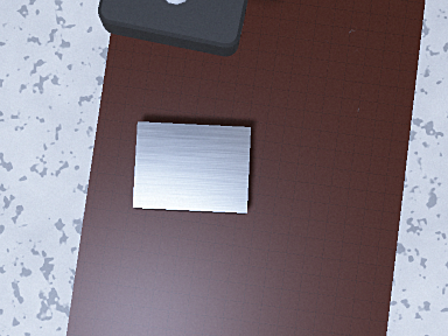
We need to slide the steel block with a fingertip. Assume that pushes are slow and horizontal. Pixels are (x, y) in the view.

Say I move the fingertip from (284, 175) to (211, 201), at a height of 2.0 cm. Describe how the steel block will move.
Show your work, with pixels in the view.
In the view, it goes mostly left.
The center of mass is at (192, 169).
The push's line passes below the center of mass.
Pushing left, below the center of mass, turns it clockwise.
Answer: It slides, and turns clockwise by about 15° (seen from above).
